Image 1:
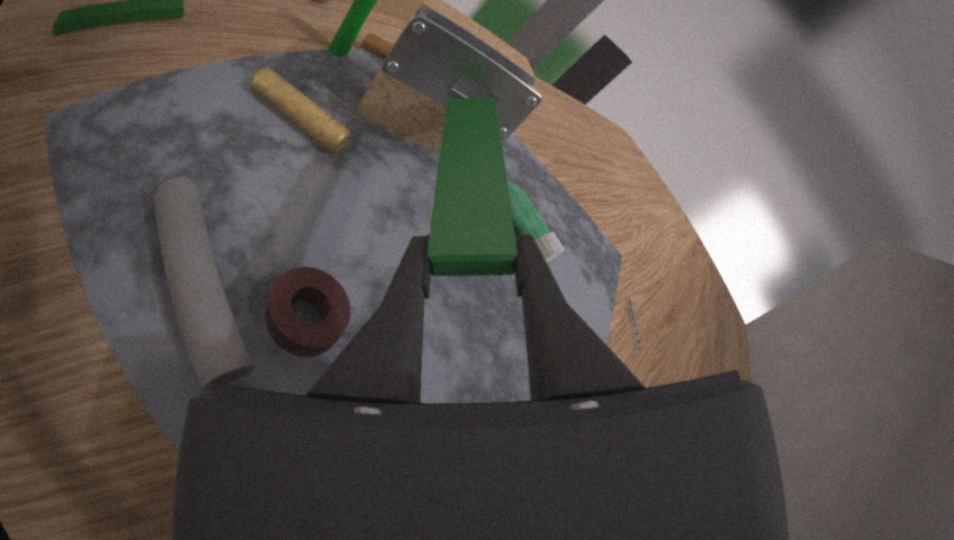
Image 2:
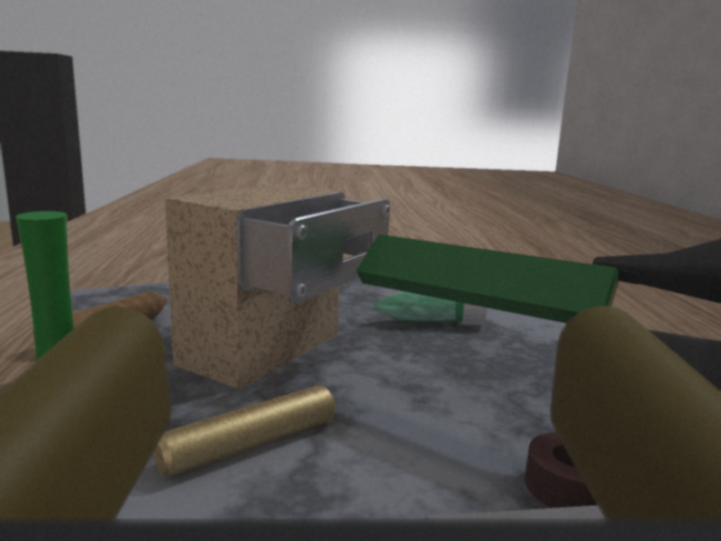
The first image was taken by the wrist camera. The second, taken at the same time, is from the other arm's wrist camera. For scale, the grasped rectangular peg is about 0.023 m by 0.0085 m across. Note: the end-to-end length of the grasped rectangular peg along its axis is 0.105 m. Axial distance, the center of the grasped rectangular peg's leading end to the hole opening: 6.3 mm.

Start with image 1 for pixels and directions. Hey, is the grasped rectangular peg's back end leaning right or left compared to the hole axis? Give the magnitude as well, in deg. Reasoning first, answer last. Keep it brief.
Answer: Tip at [471, 104]
50 mm back along its center line: [471, 156]
If it were straight, that would be at [472, 160]
The difference has a component of 0.4 px left
At about 2.63 px/mm, that's 0.4 / 2.63 = 0.2 mm
Its back end leans asin(0.2 / 50) = 0° that way
=> 0°
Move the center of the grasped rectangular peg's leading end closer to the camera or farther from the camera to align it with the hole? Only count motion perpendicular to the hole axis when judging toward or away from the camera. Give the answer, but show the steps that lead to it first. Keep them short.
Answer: Image 1: tip at [471, 104], hole at [477, 94]
Image 2: tip at [368, 258], hole at [357, 246]
Let g be the gap along the axis, d the offset away from image 1's camera, and s the offset to the right in image 1
s ≈ -3.3 mm
In image 1 it looks 5.2 mm out along the axis: 0.41 g + 0.91 d + 0.02 s = 5.2
In image 2 it looks 5.6 mm out along the axis: 0.86 g + 0.41 d + 0.3 s = 5.6
Solving: g = 6.2 mm, d = 3.0 mm
=> Closer
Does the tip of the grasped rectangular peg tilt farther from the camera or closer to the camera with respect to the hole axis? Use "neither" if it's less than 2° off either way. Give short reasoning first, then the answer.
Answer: If it were straight, the grasped rectangular peg would be seen about 26° from end-on
It's seen about 23° from end-on
Its back end leans 26 - 23 = 3° closer to the camera, so its tip points farther from the camera
=> Farther
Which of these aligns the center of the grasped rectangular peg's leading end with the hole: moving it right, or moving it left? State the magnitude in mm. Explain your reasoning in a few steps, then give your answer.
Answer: Tip at [471, 104], hole at [477, 94]
Gap along the axis ≈ 6.3 mm
Pushed straight in, it lands at [471, 99]
Its miss has a component of 6.5 px left
Scale that way ≈ 1.96 px/mm
Offset = 6.5 / 1.96 = 3.3 mm
=> 3.3 mm right
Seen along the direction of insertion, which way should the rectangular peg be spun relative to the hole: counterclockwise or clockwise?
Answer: It should be spun clockwise.
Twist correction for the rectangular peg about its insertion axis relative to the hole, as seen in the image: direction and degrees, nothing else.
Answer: clockwise 36°
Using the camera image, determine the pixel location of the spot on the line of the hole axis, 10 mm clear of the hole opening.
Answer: [478, 102]
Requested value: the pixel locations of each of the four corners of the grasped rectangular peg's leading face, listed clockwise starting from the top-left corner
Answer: [450, 99], [492, 99], [491, 110], [450, 110]
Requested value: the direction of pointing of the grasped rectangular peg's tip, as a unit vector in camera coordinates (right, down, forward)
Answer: [-0.03, -0.77, 0.64]
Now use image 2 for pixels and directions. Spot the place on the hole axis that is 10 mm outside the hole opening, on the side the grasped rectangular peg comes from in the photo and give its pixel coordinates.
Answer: [376, 249]
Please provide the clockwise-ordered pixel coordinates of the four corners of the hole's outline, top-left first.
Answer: [344, 240], [371, 232], [370, 251], [343, 261]
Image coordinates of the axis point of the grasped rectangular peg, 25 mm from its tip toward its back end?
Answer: [416, 266]
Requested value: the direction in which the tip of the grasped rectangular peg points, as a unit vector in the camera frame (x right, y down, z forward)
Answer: [-0.84, -0.15, 0.53]
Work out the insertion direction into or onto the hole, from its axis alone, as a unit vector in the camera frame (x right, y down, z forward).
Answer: [-0.85, -0.18, 0.50]
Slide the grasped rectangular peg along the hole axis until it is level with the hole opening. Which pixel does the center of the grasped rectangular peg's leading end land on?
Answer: [356, 255]
